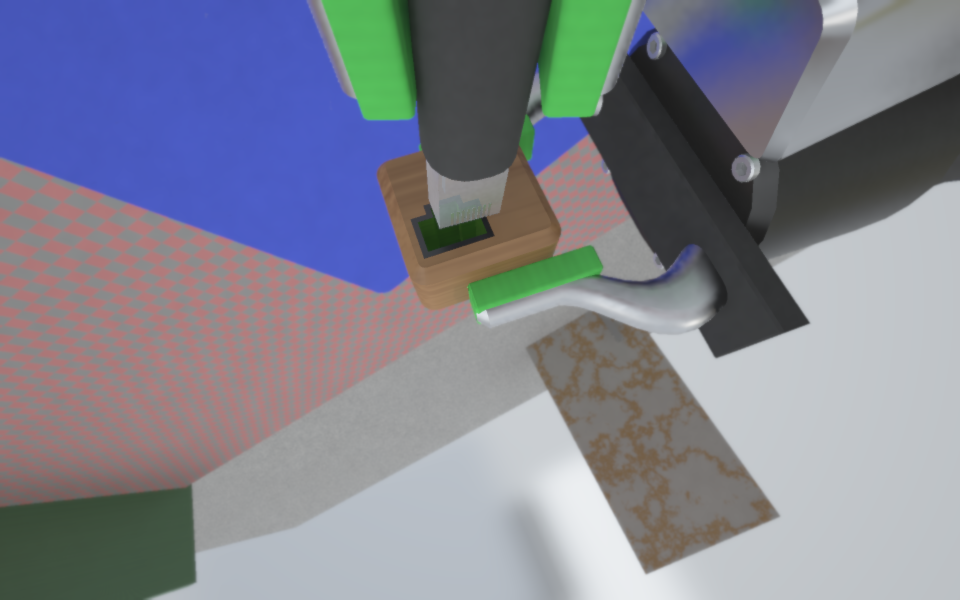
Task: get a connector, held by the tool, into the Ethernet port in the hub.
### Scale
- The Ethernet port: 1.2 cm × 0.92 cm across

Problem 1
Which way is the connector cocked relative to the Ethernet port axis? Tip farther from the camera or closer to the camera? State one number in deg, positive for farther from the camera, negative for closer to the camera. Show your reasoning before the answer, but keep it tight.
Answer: If it were straight, the connector would be seen about 35° from end-on
It's seen about 37° from end-on
Its tail end leans 37 - 35 = 2° farther from the camera, so its tip points closer to the camera
Answer: -2
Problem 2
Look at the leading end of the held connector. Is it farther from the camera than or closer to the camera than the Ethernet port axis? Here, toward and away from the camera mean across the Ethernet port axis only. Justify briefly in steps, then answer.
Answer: Tip at [464, 207], Ethernet port at [452, 227]
Gap along the axis ≈ 4.5 mm
Pushed straight in, it lands at [465, 220]
Its miss has a component of 5.9 px farther from the camera
Scale that way ≈ 4.37 px/mm
Offset = 5.9 / 4.37 = 1.4 mm
Answer: farther
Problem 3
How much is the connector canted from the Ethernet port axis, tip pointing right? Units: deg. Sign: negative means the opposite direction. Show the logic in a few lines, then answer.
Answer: Tip at [464, 207]
30 mm back along its center line: [475, 46]
If it were straight, that would be at [451, 50]
The difference has a component of 24.0 px right
At about 8.82 px/mm, that's 24.0 / 8.82 = 2.7 mm
Its tail end leans asin(2.7 / 30) = 5° that way, so its tip points left
Answer: -5
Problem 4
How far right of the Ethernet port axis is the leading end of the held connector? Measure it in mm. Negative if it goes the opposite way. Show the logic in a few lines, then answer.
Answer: Tip at [464, 207], Ethernet port at [452, 227]
Gap along the axis ≈ 4.5 mm
Pushed straight in, it lands at [465, 220]
Its miss has a component of 13.7 px right
Scale that way ≈ 5.09 px/mm
Offset = 13.7 / 5.09 = 2.7 mm
Answer: 2.7
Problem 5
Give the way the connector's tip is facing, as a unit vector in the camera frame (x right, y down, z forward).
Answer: [-0.08, 0.39, 0.92]
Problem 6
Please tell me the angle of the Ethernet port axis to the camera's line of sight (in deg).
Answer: 32°
